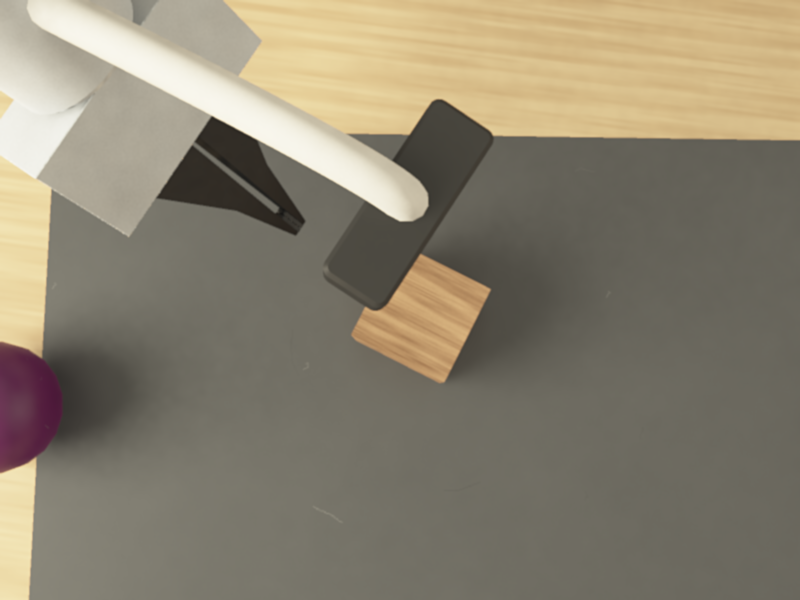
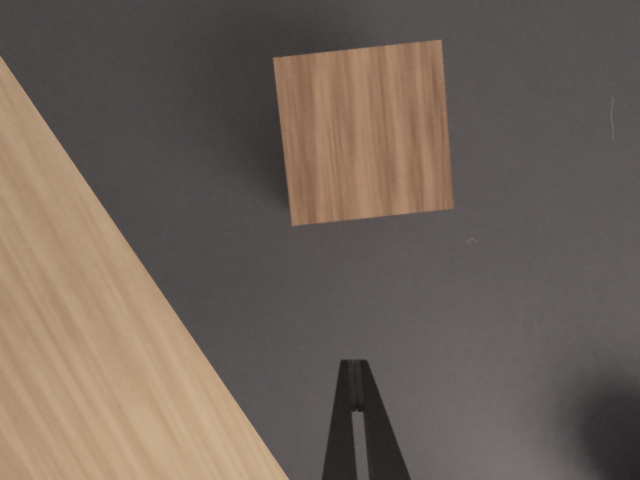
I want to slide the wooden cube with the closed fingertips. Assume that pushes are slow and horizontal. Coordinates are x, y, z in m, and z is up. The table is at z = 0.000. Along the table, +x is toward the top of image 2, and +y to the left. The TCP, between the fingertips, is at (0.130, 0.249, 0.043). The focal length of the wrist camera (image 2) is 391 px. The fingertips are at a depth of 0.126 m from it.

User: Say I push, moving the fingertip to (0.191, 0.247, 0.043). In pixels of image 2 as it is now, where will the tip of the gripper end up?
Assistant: (361, 172)

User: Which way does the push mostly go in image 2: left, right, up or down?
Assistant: up

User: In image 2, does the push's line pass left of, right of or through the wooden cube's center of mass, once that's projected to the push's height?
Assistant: Through it

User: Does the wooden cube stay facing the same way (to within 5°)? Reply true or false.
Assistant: true
